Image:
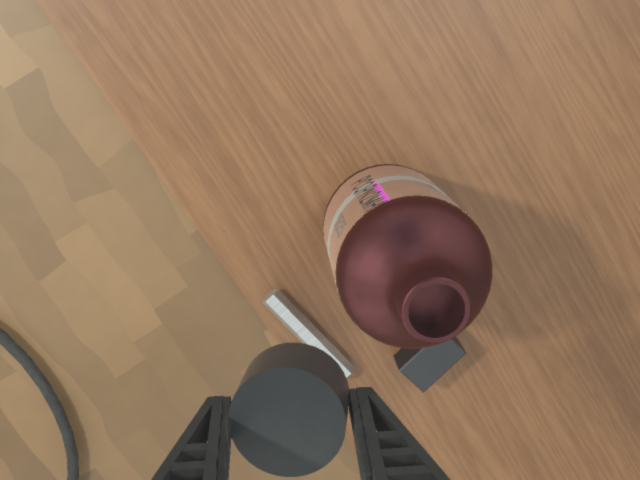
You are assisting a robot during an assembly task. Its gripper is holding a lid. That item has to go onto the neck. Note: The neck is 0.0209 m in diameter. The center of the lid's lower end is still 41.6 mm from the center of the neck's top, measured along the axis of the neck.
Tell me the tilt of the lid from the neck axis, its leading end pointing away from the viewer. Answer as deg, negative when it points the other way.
+5
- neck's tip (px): [436, 311]
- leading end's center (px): [295, 393]
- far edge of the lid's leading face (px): [311, 441]
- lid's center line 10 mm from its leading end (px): [290, 411]
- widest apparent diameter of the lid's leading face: 109 px
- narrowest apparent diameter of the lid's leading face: 100 px
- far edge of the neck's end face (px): [445, 340]
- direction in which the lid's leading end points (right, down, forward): [0.09, -0.22, 0.97]
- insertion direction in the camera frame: [-0.06, -0.27, 0.96]
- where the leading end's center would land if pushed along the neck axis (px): [291, 328]
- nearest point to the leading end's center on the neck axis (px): [473, 371]
